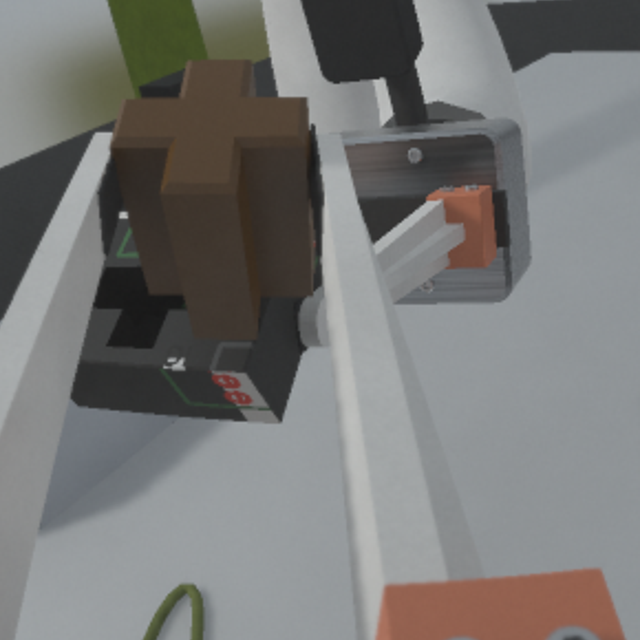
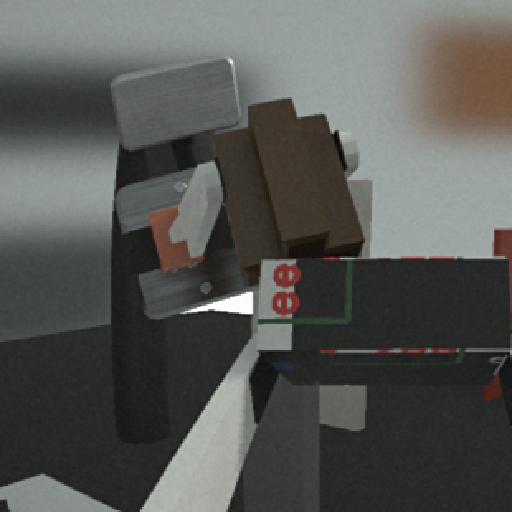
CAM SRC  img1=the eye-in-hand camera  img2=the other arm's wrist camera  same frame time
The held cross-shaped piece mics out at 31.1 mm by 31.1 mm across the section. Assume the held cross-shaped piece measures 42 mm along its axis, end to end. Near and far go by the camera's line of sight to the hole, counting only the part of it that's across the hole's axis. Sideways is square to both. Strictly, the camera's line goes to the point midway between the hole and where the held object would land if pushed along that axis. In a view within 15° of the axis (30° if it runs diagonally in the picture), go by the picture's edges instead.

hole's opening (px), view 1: (154, 287)
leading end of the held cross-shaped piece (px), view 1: (233, 275)
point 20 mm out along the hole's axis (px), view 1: (111, 225)
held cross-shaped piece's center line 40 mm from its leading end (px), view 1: (209, 123)
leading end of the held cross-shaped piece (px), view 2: (304, 267)
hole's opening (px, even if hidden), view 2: (396, 290)
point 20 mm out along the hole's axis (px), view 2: (396, 214)
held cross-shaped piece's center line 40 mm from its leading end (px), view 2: (269, 136)
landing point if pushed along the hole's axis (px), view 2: (303, 294)
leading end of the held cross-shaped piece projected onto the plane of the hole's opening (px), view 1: (247, 298)

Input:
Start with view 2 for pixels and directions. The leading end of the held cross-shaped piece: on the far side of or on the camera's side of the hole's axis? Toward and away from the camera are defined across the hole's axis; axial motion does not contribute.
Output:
far side

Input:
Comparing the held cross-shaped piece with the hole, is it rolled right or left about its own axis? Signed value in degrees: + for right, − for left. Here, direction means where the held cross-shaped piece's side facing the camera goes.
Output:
12

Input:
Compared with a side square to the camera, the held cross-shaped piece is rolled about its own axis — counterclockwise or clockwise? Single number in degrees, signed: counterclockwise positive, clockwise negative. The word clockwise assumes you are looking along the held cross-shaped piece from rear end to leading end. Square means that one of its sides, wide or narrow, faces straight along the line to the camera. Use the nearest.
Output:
9

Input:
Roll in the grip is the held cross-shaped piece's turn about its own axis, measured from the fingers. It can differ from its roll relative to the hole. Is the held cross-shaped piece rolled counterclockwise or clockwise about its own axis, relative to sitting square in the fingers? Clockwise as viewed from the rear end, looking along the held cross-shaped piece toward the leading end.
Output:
clockwise

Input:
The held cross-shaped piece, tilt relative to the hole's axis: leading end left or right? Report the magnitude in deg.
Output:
right, 17 degrees

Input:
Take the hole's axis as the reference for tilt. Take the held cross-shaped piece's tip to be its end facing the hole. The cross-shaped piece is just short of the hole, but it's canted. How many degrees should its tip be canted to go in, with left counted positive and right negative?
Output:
+17°
